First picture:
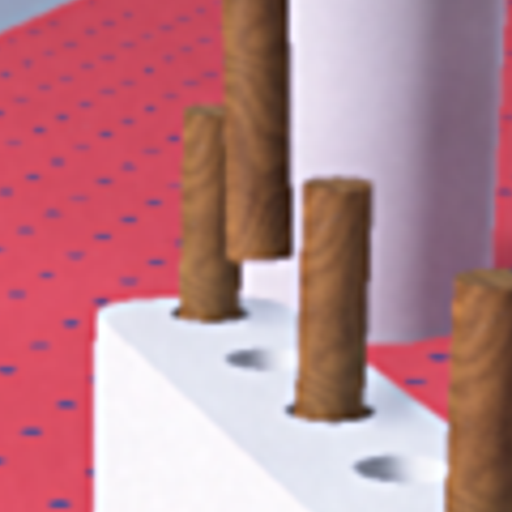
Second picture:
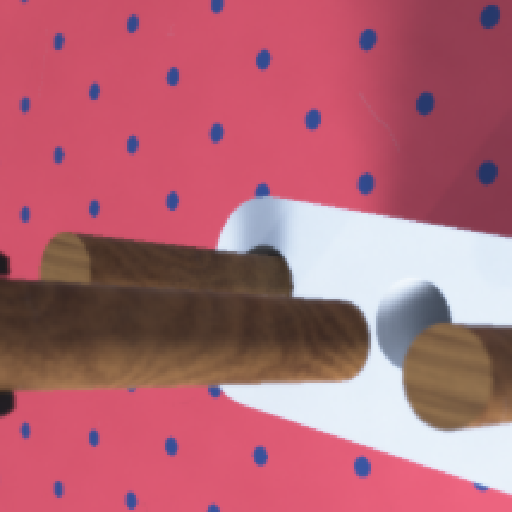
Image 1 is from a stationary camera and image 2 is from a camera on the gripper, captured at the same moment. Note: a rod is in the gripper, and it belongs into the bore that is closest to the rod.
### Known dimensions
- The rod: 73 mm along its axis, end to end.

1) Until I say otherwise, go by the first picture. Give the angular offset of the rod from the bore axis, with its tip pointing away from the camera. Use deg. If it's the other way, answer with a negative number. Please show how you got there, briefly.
If it were straight, the rod would be seen about 76° from end-on
It's seen about 81° from end-on
Its rear end leans 81 - 76 = 5° further from the camera, so its tip points nearer to the camera
Answer: -5
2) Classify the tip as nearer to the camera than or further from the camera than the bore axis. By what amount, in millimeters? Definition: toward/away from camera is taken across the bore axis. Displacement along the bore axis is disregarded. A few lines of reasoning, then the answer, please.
The first picture: tip at (260, 257), bore at (266, 359)
The second picture: tip at (341, 341), bore at (412, 324)
Let g be the gap along the axis, d the offset away from the first picture's camera, and s the offset to the right in the first picture
s ≈ -1.6 mm
In the first picture it looks 19.2 mm out along the axis: 0.96 g + 0.27 d = 19.2
In the second picture it looks 10.6 mm out along the axis: 0.59 g + 0.71 d - 0.38 s = 10.6
Solving: g = 20.9 mm, d = -3.3 mm
Answer: Nearer, 3.3 mm
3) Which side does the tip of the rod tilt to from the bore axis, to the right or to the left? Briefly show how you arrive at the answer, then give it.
Tip at (260, 257)
30 mm back along its center line: (258, 98)
If it were straight, that would be at (265, 100)
The difference has a component of 7.4 px to the left
At about 5.46 px/mm, that's 7.4 / 5.46 = 1.4 mm
Its rear end leans asin(1.4 / 30) = 3° that way, so its tip points to the right
Answer: Right
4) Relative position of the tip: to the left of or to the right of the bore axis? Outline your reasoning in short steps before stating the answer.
Tip at (260, 257), bore at (266, 359)
Gap along the axis ≈ 20.8 mm
Pushed straight in, it lands at (257, 363)
Its miss has a component of 8.7 px to the left
Scale that way ≈ 5.32 px/mm
Offset = 8.7 / 5.32 = 1.6 mm
Answer: Left
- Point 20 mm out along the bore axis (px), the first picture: (269, 257)
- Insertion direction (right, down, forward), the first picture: [0.03, 0.95, 0.30]
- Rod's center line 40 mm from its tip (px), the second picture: (97, 336)
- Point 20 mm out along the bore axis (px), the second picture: (335, 321)
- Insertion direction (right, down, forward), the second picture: [0.53, -0.02, 0.85]
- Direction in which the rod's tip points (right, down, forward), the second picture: [0.61, -0.02, 0.79]
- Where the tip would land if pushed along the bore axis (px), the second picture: (421, 342)
